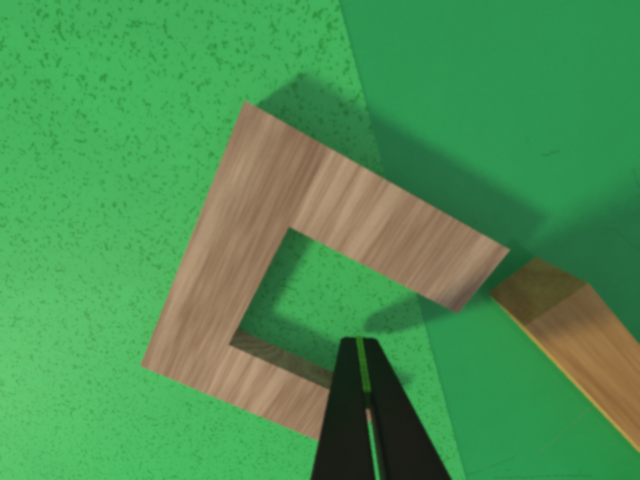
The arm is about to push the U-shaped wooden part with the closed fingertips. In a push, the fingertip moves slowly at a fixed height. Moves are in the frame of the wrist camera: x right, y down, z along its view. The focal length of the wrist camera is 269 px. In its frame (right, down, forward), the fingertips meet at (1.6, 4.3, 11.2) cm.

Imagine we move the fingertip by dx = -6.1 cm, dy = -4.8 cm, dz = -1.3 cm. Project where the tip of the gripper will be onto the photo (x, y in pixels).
(195, 227)

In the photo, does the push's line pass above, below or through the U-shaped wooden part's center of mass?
Through it

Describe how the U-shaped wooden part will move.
It slides along with almost no turn.
